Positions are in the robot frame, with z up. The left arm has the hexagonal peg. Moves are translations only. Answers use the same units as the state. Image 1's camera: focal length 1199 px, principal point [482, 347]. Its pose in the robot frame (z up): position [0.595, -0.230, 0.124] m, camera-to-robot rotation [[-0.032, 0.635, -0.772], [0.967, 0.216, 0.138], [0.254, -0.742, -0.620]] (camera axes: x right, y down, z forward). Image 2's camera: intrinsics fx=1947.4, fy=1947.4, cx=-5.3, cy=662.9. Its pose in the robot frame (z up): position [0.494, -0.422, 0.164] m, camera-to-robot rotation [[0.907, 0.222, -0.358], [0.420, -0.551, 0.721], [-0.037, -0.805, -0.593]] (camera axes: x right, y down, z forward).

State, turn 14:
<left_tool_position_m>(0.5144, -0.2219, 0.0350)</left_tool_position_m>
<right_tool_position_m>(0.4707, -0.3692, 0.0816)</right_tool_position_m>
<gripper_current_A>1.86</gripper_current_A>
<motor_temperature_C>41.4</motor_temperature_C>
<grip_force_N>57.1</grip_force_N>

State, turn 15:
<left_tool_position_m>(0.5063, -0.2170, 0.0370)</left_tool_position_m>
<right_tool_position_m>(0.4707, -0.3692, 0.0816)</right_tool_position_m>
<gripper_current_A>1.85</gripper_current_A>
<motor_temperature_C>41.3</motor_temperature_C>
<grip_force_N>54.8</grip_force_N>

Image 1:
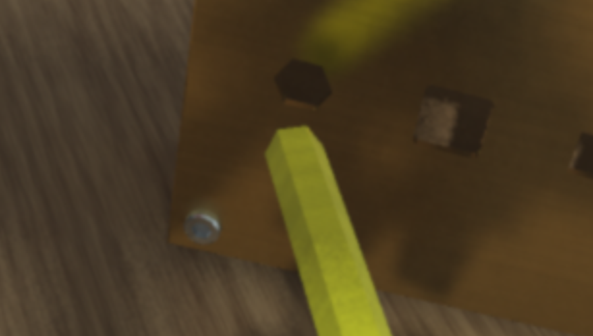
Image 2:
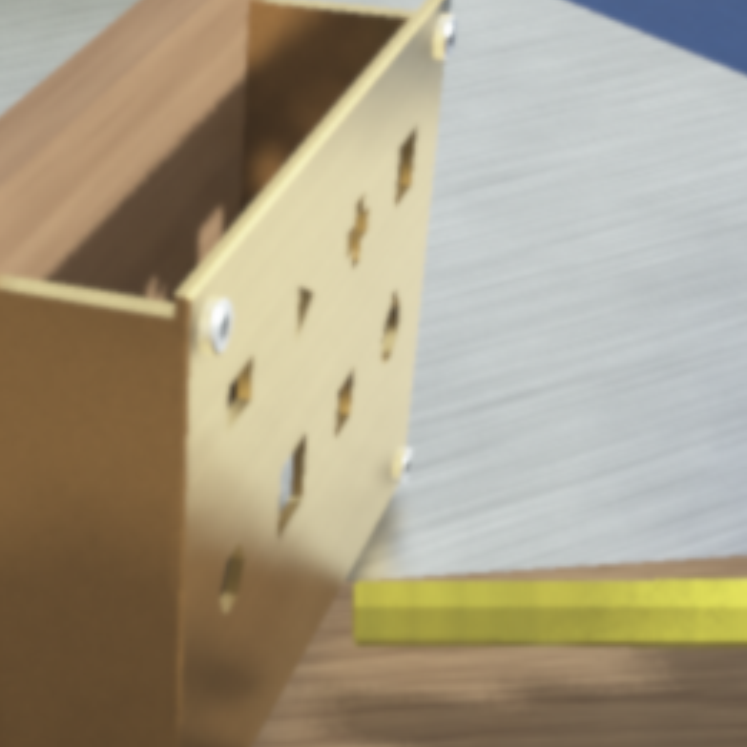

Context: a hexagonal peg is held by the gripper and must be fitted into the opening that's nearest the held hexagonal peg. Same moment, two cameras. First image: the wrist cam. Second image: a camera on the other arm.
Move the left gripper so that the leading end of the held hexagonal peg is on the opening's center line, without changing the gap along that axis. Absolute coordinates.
(0.5063, -0.2181, 0.0390)
